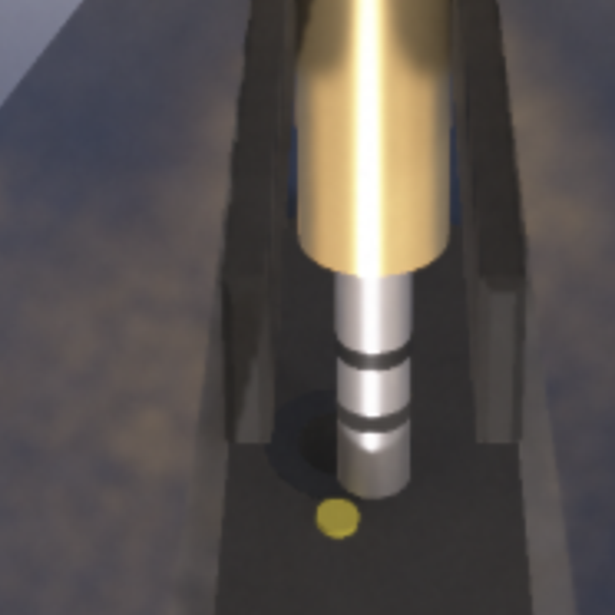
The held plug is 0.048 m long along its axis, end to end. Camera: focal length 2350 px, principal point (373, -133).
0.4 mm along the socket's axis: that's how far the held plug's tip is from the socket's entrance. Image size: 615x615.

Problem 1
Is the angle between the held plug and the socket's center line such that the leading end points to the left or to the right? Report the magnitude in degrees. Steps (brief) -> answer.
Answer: Leading end at (373, 483)
20 mm back along its center line: (373, 119)
If it were straight, that would be at (413, 164)
The difference has a component of 45.0 px to the left
At about 22.56 px/mm, that's 45.0 / 22.56 = 2.0 mm
Its tail end leans asin(2.0 / 20) = 6° that way, so its leading end points to the right
Final answer: Right, 6 deg
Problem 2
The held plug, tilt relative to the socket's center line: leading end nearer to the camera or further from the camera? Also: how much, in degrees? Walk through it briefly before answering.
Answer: Leading end at (373, 483)
20 mm back along its center line: (373, 119)
If it were straight, that would be at (413, 164)
The difference has a component of 46.1 px further from the camera
At about 14.36 px/mm, that's 46.1 / 14.36 = 3.2 mm
Its tail end leans asin(3.2 / 20) = 9° that way, so its leading end points nearer to the camera
Final answer: Nearer, 9 deg
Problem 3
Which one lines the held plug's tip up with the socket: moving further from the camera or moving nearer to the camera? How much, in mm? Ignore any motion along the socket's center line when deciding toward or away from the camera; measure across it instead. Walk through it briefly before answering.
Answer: Leading end at (373, 483), socket at (339, 444)
Gap along the axis ≈ 0.4 mm
Pushed straight in, it lands at (372, 488)
Its miss has a component of 39.6 px nearer to the camera
Scale that way ≈ 15.43 px/mm
Offset = 39.6 / 15.43 = 2.6 mm
Final answer: Further, 2.6 mm
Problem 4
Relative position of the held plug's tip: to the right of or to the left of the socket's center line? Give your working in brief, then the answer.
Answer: Leading end at (373, 483), socket at (339, 444)
Gap along the axis ≈ 0.4 mm
Pushed straight in, it lands at (372, 488)
Its miss has a component of 38.9 px to the right
Scale that way ≈ 20.48 px/mm
Offset = 38.9 / 20.48 = 1.9 mm
Final answer: Right
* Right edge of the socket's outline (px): (380, 449)
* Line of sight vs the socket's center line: 44 deg
